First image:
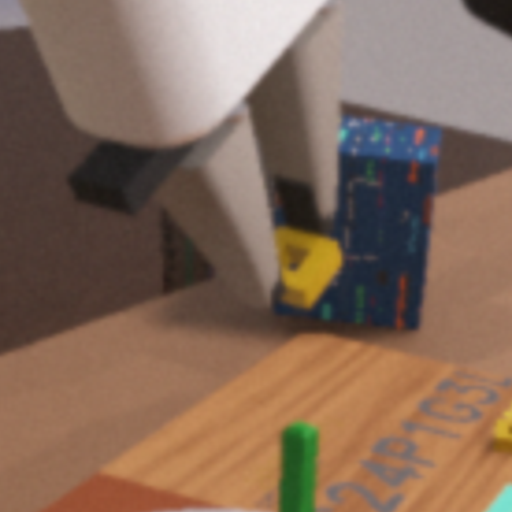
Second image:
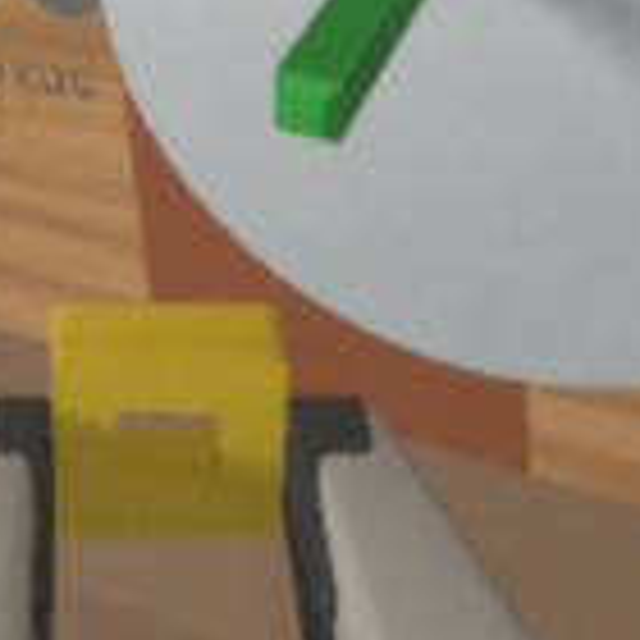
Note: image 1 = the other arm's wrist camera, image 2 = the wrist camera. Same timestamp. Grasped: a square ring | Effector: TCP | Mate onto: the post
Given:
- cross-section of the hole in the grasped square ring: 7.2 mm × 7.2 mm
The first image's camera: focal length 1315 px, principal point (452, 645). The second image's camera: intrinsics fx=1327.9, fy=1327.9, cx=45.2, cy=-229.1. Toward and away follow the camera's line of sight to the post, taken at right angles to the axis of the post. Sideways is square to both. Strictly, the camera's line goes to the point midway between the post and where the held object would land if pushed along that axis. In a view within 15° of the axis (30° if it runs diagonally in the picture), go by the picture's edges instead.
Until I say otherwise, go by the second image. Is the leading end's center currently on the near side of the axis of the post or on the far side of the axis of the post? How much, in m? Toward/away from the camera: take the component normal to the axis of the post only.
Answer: far side, 0.0011 m

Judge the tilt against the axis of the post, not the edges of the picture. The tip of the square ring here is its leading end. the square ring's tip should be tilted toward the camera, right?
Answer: yes

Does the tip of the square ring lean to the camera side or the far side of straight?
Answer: It leans to the far side, by 12°.

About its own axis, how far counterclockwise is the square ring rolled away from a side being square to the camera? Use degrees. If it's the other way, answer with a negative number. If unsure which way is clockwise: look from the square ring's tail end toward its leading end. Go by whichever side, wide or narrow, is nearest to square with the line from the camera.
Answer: -4

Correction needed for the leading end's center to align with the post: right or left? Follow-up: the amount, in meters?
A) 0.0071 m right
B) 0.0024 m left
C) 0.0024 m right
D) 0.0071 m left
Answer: B

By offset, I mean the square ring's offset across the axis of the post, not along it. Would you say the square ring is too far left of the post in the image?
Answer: No

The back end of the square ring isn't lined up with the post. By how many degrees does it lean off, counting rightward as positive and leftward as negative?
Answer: +26°

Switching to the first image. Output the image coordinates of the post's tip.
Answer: (300, 424)

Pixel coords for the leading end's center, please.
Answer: (296, 277)

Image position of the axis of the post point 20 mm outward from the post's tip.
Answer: (304, 346)

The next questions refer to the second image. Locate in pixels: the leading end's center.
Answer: (163, 389)

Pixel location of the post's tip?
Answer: (302, 113)

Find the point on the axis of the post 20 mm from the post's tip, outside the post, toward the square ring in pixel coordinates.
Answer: (225, 231)

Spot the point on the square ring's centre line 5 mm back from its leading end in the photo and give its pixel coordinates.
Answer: (167, 443)

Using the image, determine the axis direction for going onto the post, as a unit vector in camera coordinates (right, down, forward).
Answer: [0.49, -0.29, 0.82]

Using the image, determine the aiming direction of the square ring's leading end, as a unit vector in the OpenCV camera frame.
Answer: [0.02, -0.33, 0.95]

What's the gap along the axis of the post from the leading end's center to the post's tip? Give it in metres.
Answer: 0.0366 m

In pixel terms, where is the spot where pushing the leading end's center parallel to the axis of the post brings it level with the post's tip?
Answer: (319, 136)

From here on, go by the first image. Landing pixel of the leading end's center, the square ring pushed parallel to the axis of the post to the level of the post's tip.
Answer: (289, 424)

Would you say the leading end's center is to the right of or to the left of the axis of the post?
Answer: left

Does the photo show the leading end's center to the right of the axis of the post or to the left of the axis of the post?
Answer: left

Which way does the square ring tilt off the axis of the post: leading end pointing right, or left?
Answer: right

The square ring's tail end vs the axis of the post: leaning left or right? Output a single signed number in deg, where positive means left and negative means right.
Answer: +15
